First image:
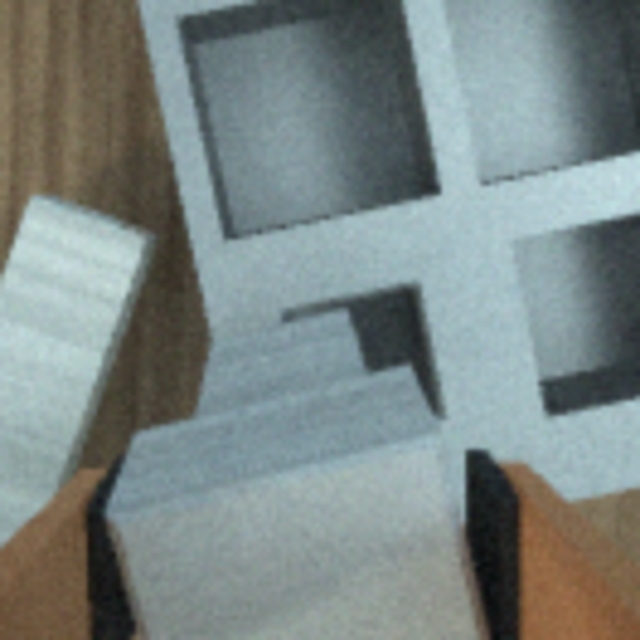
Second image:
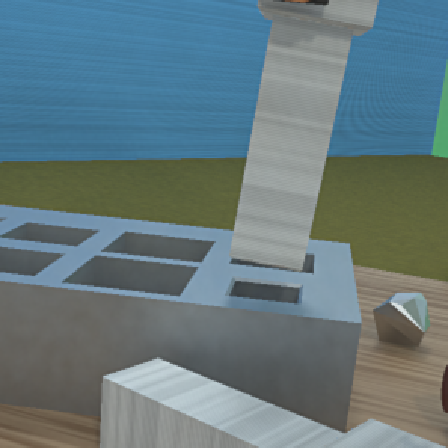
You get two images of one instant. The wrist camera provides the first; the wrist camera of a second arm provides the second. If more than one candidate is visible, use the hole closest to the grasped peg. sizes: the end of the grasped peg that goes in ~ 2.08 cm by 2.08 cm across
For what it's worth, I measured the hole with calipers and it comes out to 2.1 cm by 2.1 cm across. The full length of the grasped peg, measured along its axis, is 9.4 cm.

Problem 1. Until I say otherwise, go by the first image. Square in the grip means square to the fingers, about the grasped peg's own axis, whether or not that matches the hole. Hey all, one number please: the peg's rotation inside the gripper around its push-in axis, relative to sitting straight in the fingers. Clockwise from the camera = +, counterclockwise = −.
-13.0°
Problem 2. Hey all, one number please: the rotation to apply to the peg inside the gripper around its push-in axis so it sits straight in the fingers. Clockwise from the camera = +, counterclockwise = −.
13.0°
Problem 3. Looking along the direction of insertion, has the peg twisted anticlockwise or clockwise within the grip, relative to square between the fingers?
anticlockwise
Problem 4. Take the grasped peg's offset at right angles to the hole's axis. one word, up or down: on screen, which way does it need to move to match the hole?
up
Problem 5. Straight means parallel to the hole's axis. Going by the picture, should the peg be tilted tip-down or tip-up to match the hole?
tip-down
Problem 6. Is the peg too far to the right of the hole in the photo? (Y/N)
N
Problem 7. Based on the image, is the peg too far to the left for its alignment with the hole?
Yes
